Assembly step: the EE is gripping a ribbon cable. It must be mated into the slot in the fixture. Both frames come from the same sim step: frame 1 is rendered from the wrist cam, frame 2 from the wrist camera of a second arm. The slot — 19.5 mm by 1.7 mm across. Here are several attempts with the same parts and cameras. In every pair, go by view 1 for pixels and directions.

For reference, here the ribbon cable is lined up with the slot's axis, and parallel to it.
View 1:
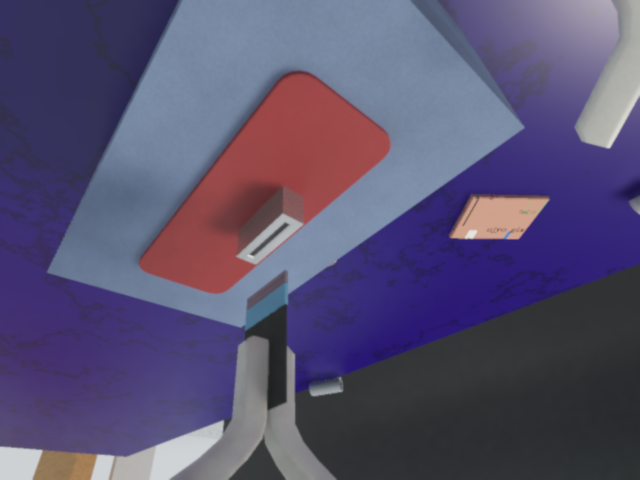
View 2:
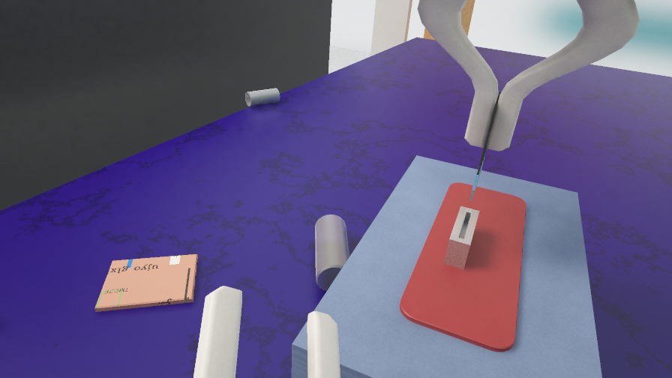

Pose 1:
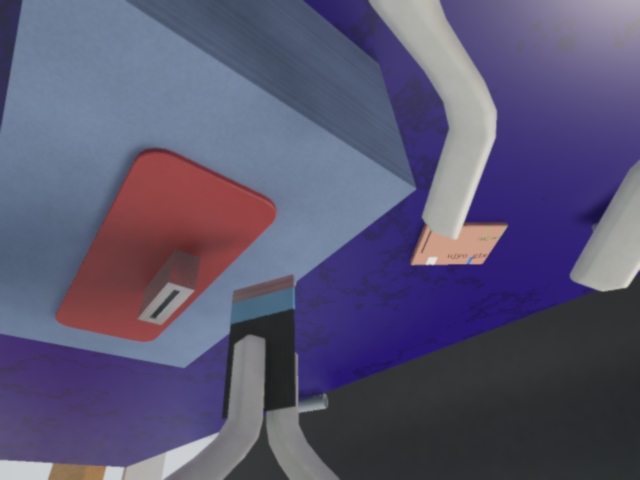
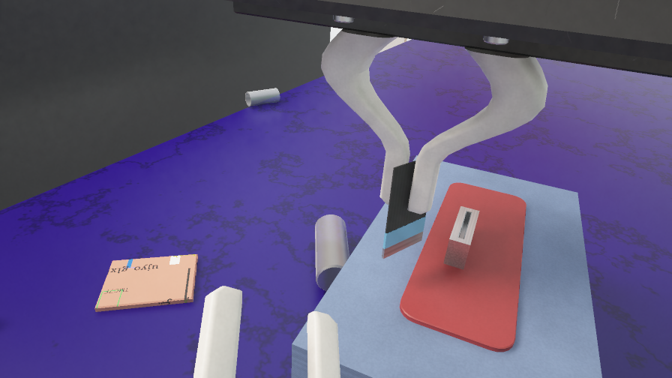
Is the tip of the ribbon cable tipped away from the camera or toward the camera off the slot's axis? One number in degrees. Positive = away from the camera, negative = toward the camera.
-2

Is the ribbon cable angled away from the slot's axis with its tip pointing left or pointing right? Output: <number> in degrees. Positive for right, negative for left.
-1

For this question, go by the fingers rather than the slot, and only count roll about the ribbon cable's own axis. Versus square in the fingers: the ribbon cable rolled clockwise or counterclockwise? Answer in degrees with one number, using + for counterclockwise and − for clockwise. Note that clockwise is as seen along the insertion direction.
-27

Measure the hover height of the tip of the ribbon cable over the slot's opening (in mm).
0.2 mm

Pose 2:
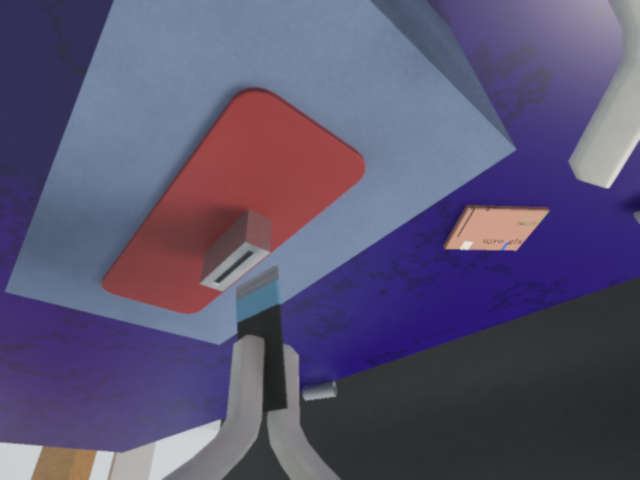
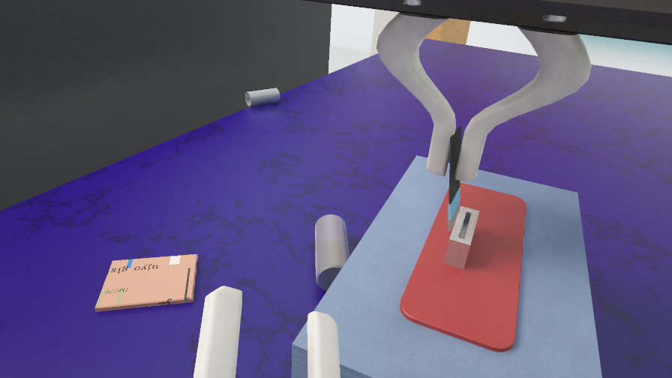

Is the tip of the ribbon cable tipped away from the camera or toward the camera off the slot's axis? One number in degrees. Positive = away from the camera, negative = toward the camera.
-11

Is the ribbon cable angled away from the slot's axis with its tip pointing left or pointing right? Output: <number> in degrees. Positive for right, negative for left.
-7

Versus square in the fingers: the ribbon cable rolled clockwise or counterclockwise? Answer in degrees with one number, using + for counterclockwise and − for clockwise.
-2

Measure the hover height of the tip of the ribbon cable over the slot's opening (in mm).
4.0 mm
